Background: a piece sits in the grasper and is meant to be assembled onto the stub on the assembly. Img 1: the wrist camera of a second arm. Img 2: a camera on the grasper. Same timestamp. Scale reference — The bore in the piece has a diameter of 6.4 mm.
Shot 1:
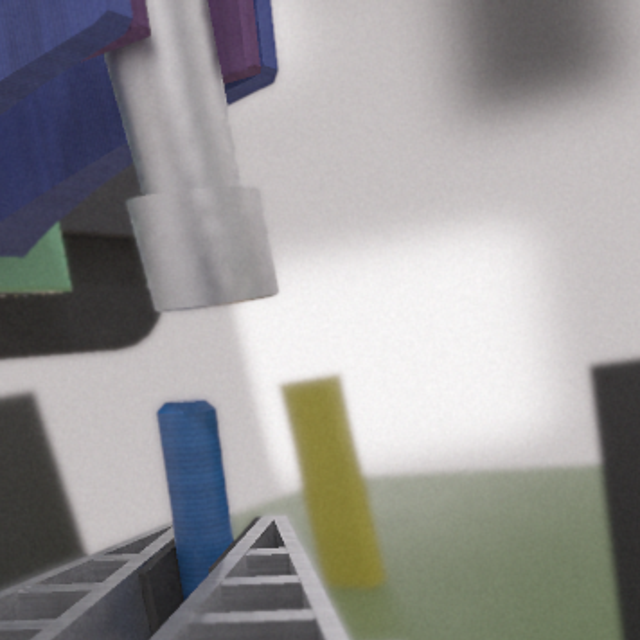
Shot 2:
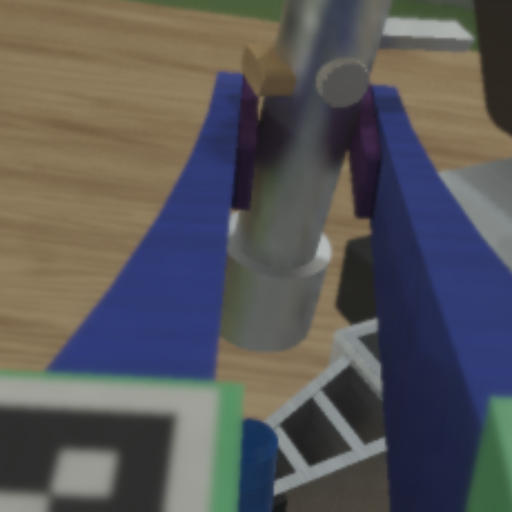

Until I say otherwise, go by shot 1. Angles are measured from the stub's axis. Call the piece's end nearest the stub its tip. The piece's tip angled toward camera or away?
away
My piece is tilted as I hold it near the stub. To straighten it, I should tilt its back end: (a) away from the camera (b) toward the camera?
a
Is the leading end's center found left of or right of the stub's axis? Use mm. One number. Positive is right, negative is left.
+4.3
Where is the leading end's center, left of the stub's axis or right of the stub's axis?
right
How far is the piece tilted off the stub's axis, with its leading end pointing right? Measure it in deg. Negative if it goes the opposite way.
+6
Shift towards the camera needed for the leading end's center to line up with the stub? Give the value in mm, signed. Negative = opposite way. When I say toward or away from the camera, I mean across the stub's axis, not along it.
-5.1
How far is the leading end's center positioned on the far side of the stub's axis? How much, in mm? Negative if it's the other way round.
-5.1
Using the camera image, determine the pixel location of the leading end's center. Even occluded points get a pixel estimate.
(219, 303)
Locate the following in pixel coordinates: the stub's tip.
(185, 400)
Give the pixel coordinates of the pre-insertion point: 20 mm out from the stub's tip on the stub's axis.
(155, 184)
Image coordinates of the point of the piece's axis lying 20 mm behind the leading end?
(161, 50)
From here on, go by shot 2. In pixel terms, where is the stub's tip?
(249, 433)
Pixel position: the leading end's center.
(256, 315)
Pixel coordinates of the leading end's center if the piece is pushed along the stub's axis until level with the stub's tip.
(251, 385)
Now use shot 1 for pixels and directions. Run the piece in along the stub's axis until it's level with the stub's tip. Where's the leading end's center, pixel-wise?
(231, 401)
